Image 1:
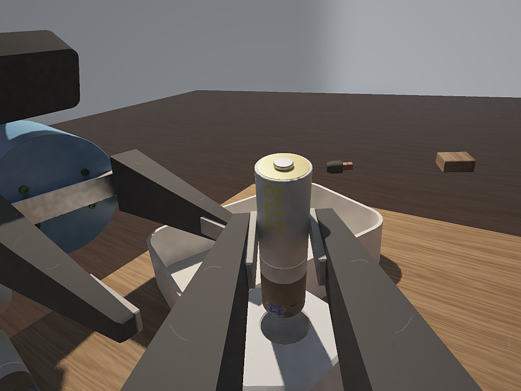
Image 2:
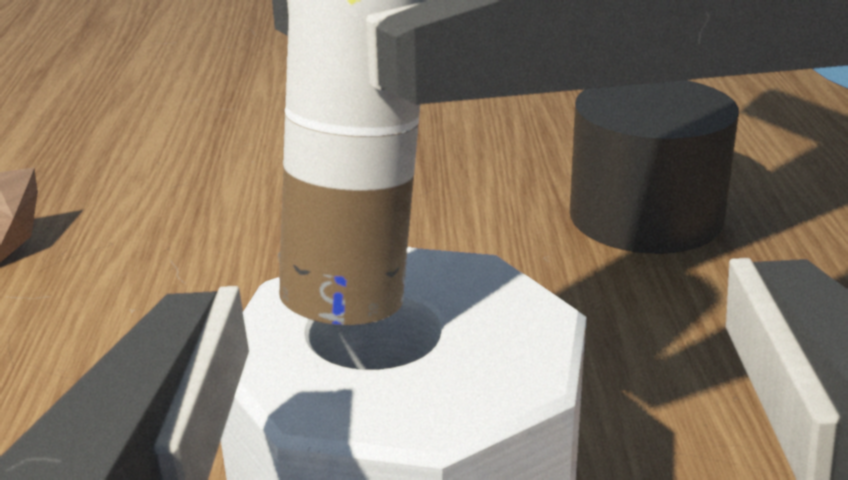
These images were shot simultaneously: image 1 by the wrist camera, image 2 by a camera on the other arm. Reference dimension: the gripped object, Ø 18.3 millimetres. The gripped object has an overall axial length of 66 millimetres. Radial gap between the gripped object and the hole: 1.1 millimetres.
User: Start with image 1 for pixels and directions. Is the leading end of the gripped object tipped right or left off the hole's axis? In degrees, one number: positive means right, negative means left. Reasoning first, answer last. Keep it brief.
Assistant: Leading end at [283, 299]
50 mm back along its center line: [283, 204]
If it were straight, that would be at [276, 192]
The difference has a component of 5.8 px right
At about 2.85 px/mm, that's 5.8 / 2.85 = 2.0 mm
Its rear end leans asin(2.0 / 50) = 2° that way, so its leading end points left
Final answer: -2
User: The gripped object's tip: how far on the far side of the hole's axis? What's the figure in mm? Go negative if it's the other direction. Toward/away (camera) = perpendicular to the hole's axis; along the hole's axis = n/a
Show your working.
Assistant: Image 1: leading end at [283, 299], hole at [284, 323]
Image 2: leading end at [341, 298], hole at [375, 327]
Let g be the gap along the axis, d the offset away from image 1's camera, and s the offset to the right in image 1
s ≈ 0.0 mm
In image 1 it looks 9.3 mm out along the axis: 0.7 g + 0.71 d = 9.3
In image 2 it looks 4.6 mm out along the axis: 0.83 g - 0.29 d + 0.48 s = 4.6
Solving: g = 7.5 mm, d = 5.7 mm
Final answer: 5.7
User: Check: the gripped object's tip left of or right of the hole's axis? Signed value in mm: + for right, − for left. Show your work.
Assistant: Leading end at [283, 299], hole at [284, 323]
Gap along the axis ≈ 7.6 mm
Pushed straight in, it lands at [284, 313]
Its miss has a component of 0.1 px left
Scale that way ≈ 2.35 px/mm
Offset = 0.1 / 2.35 = 0.0 mm
Final answer: 0.0
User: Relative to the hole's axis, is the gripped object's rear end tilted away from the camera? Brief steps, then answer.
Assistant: Leading end at [283, 299]
50 mm back along its center line: [283, 204]
If it were straight, that would be at [276, 192]
The difference has a component of 10.0 px toward the camera
At about 1.23 px/mm, that's 10.0 / 1.23 = 8.1 mm
Its rear end leans asin(8.1 / 50) = 9° that way, so its leading end points away from the camera
Final answer: no
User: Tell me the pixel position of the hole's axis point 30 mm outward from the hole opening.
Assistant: [281, 264]
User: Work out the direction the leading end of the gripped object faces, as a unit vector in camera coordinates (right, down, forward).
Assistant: [0.03, 0.82, 0.57]
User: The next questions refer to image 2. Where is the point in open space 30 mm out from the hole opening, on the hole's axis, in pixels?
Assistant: [365, 149]
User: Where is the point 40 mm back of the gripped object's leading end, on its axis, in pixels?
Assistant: [358, 27]
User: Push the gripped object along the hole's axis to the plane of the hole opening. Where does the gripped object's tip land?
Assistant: [344, 340]
